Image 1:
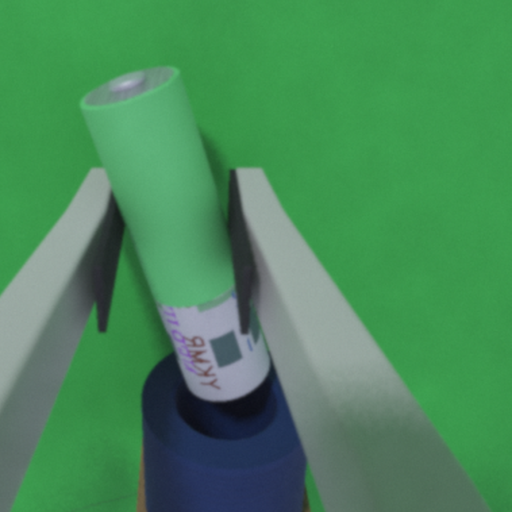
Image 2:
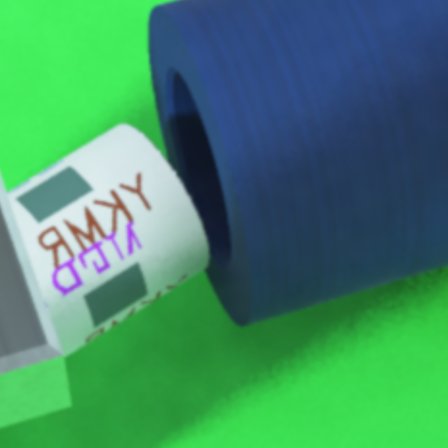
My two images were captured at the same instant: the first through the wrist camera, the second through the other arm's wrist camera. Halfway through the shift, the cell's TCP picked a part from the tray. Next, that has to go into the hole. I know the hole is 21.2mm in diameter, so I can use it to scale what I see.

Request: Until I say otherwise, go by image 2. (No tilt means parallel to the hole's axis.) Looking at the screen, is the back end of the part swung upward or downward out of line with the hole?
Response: downward
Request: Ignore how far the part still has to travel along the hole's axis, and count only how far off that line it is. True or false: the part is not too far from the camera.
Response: False
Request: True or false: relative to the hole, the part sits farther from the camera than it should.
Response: True
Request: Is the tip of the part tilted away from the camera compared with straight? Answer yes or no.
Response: yes
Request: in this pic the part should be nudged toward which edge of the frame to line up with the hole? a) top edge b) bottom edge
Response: a
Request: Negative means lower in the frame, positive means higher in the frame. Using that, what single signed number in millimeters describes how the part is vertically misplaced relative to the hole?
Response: -2 mm
